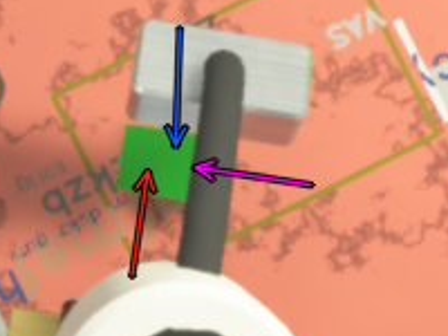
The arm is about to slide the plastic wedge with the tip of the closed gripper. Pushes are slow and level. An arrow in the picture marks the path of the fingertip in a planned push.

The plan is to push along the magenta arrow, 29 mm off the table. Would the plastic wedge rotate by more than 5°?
No
